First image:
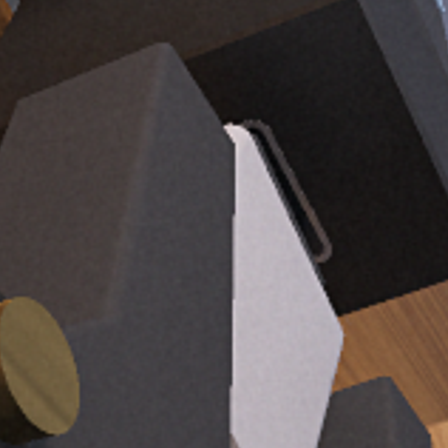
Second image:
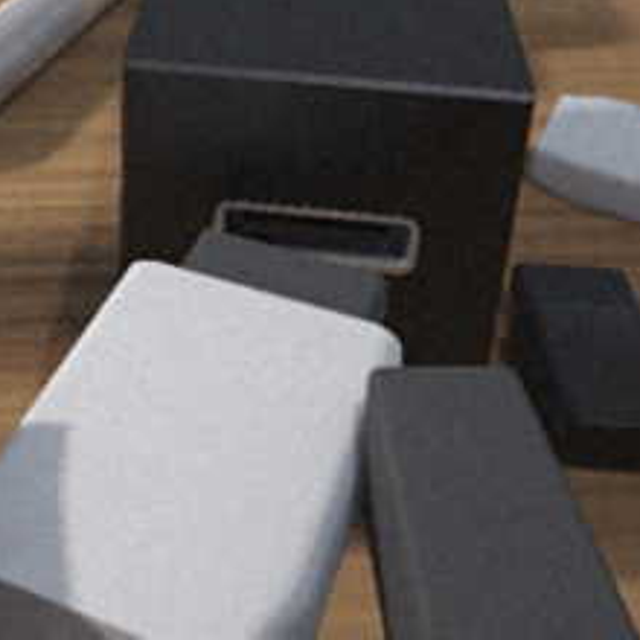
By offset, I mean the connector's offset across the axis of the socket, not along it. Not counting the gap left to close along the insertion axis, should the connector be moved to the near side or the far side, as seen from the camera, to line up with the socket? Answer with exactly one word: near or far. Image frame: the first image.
far
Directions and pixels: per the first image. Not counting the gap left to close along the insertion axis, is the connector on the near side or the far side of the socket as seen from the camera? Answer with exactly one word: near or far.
near
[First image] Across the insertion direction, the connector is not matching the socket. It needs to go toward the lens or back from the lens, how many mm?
Back from the lens, 2.0 mm.
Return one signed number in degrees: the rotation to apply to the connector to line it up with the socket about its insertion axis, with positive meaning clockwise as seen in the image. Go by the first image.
1.7
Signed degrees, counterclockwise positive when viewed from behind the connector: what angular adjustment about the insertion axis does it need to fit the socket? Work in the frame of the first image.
-1.7
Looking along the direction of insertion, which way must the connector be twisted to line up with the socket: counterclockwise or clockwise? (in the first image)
clockwise
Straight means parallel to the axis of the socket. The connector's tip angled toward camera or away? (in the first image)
away
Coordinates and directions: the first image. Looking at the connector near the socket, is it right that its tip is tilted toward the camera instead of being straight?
No
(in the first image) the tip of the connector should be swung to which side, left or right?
left
